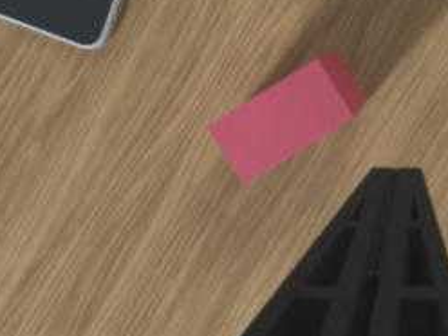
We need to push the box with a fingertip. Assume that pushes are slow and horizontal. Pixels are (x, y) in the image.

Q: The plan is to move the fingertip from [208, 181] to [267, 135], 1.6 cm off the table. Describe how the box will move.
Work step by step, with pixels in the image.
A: In the image, it goes mostly right.
The center of mass is at [293, 112]. Projected to the push's height, it's at [298, 109].
The push's line passes through the center of mass.
Pushing right, through the center of mass, slides it with almost no turn.
Answer: It slides along with almost no turn.
